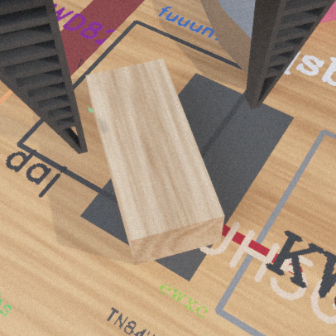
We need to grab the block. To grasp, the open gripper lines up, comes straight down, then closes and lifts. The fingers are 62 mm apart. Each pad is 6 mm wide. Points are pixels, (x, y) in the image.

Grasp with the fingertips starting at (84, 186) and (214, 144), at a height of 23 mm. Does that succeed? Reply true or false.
true
